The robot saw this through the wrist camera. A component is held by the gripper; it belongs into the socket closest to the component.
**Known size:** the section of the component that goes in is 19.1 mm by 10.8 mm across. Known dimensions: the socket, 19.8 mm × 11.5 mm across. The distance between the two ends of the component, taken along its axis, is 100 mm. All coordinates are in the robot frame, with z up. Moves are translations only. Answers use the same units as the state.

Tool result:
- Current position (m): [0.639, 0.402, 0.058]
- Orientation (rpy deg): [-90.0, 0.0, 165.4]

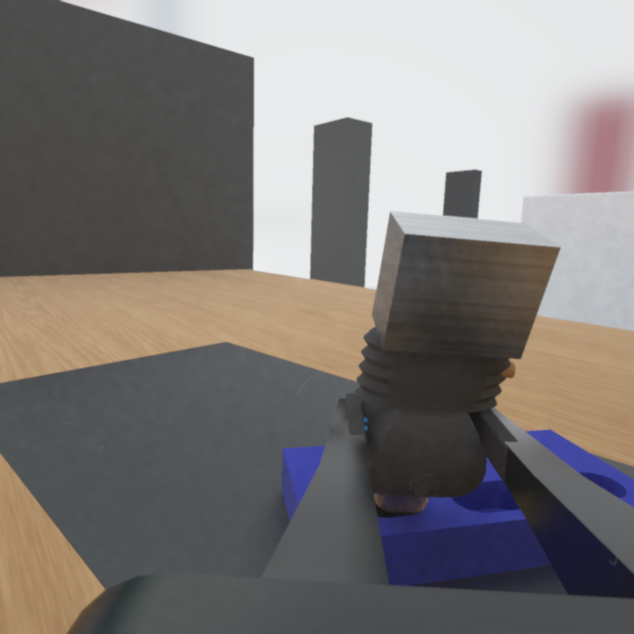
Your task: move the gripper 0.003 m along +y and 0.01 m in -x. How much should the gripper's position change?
[-0.010, 0.003, 0.000]

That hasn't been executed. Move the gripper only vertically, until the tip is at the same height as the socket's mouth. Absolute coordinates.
[0.639, 0.402, 0.055]
